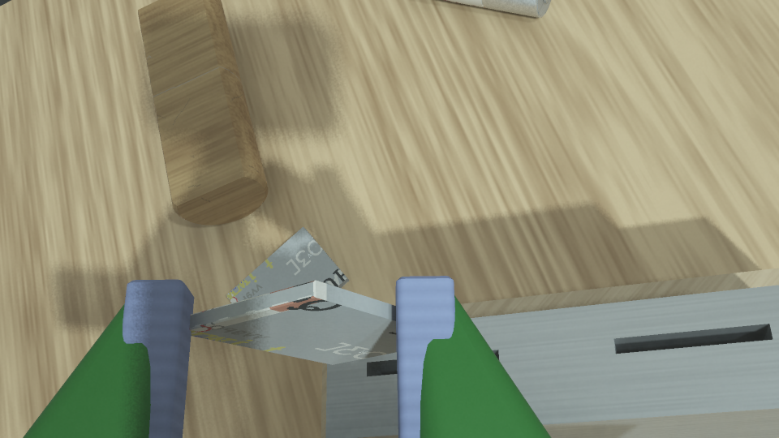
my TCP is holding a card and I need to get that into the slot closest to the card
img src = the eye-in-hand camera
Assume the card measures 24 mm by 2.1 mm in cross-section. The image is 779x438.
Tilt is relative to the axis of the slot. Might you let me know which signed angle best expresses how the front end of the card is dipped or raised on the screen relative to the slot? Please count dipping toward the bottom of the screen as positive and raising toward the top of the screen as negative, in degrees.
-4°
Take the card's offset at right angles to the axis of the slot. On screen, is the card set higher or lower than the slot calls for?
lower
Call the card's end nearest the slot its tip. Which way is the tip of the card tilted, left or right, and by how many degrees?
Right, 19 degrees
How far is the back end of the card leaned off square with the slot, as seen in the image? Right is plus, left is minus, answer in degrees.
-19°
